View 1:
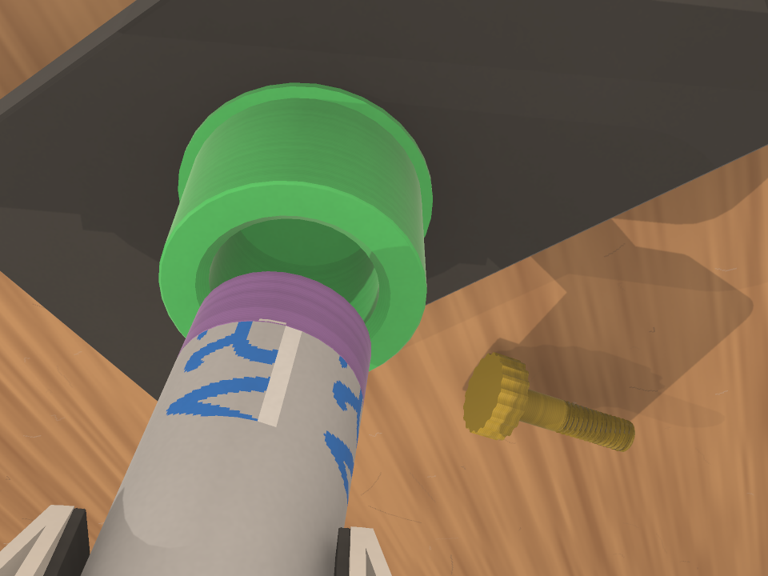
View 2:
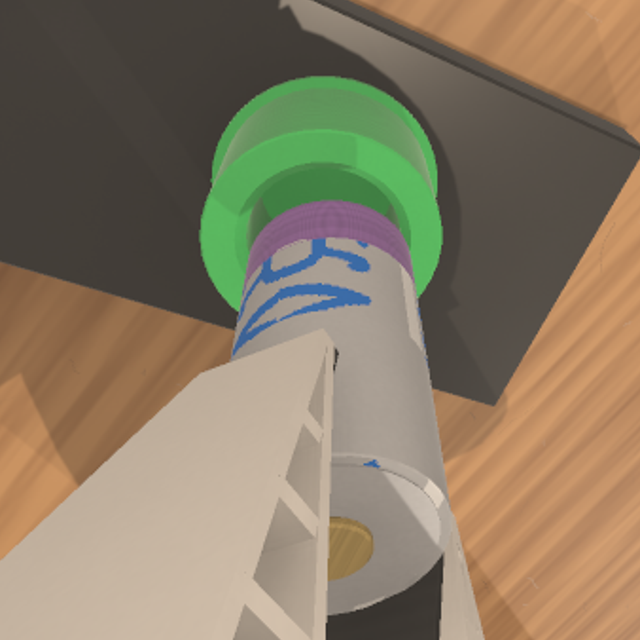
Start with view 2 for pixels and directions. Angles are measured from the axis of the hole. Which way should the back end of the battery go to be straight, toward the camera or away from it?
Toward the camera, by 6°.
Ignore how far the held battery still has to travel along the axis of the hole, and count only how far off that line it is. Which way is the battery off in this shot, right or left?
It's off to the right.
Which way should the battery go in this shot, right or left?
It should go left.
